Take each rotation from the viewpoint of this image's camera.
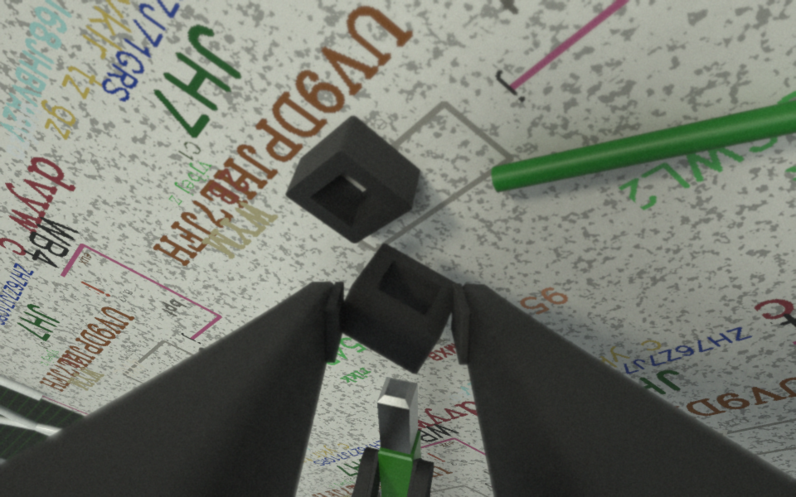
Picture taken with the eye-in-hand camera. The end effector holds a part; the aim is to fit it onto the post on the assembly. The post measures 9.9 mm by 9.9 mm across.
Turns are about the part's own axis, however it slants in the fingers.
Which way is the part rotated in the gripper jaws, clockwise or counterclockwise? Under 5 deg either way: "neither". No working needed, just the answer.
Clockwise

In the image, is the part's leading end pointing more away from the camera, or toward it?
Away

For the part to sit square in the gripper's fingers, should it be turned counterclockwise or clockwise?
Counterclockwise
